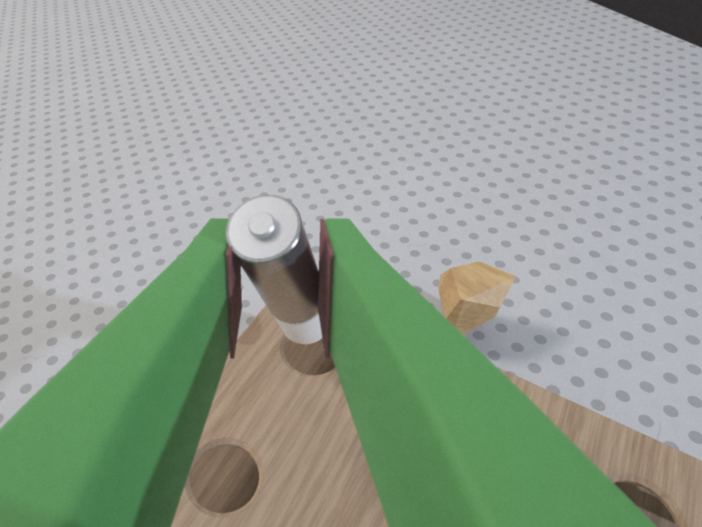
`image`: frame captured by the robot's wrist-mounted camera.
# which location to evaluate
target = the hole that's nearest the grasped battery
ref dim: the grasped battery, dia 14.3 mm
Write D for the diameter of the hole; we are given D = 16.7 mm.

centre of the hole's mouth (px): [313, 348]
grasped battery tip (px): [306, 318]
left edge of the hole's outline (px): [284, 345]
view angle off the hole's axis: 34°
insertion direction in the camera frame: [0.00, 0.67, 0.74]
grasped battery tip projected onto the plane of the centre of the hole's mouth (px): [304, 348]

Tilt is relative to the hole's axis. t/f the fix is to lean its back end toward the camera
false

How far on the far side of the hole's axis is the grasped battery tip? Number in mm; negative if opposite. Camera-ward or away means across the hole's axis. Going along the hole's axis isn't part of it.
0

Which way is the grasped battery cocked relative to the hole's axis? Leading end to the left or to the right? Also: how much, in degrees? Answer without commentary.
right, 10°

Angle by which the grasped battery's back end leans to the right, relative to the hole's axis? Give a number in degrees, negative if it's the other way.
-10

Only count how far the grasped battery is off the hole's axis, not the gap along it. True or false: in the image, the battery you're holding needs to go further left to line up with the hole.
False
